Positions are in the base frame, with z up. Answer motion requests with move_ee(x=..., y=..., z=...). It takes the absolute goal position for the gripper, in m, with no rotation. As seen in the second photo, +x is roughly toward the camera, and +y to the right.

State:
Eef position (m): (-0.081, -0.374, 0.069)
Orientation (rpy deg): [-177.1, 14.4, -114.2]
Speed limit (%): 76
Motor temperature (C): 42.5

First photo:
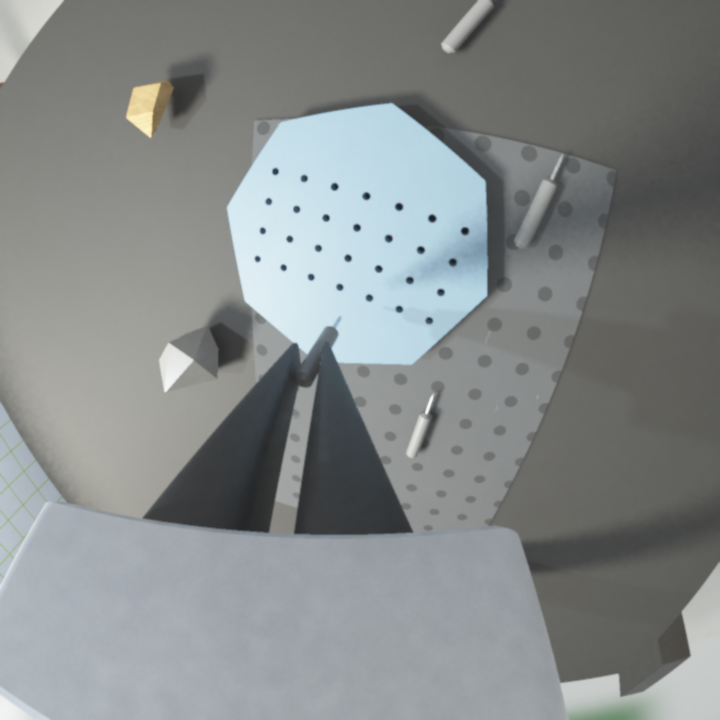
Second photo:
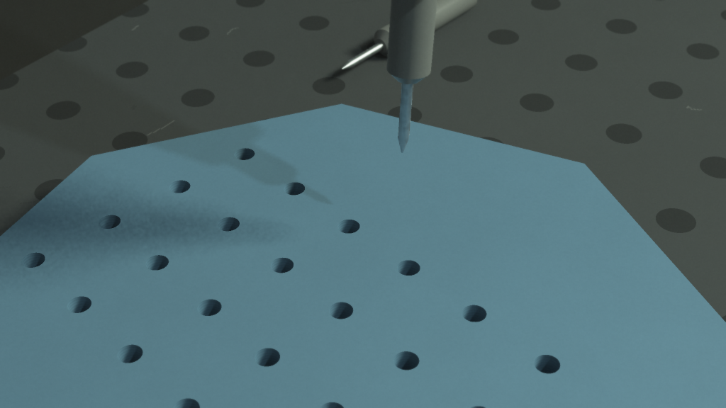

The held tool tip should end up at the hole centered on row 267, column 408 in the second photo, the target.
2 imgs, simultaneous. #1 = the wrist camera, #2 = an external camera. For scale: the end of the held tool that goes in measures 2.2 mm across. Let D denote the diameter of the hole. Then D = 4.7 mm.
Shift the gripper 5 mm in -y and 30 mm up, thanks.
move_ee(x=-0.081, y=-0.379, z=0.099)

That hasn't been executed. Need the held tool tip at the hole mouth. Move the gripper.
move_ee(x=-0.070, y=-0.372, z=0.049)
